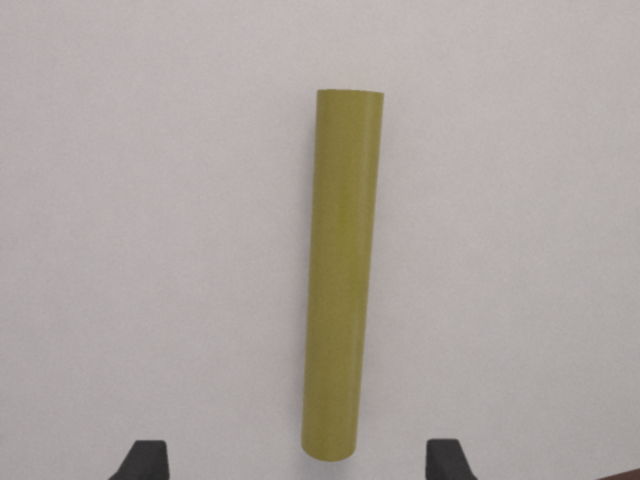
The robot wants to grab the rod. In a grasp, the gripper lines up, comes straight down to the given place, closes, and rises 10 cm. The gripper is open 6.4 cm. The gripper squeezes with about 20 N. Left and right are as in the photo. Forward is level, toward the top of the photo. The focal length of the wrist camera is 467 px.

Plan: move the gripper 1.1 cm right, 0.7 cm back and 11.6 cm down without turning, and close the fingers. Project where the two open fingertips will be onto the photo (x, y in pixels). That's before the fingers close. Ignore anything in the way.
(268, 309) and (397, 307)

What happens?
The fingers miss it, and close on air.
